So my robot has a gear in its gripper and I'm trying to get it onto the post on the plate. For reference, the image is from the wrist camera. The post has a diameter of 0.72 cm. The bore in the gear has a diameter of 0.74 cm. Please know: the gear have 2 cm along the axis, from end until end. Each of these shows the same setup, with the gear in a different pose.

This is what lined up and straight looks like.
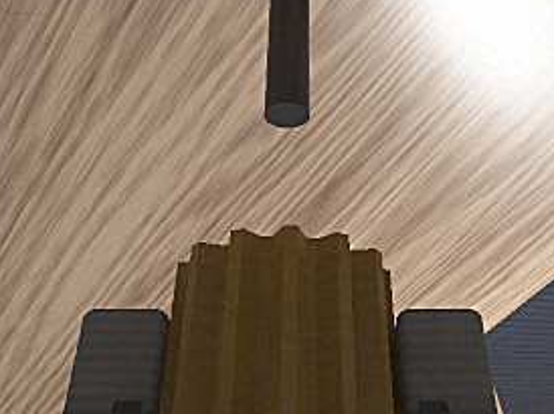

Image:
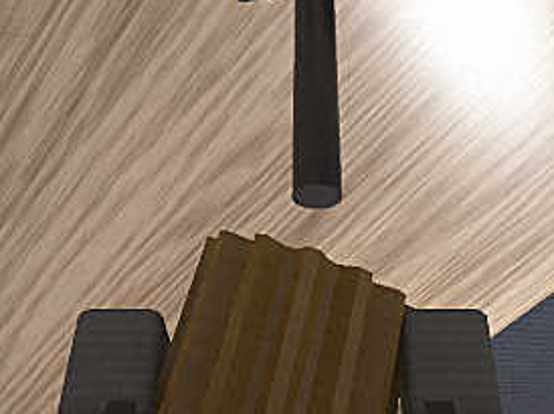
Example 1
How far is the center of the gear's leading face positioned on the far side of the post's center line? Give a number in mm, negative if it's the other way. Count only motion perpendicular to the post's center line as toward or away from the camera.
+0.2
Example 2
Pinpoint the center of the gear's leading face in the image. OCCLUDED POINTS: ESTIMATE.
(307, 275)
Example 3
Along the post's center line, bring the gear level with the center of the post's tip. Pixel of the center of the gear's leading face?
(307, 197)
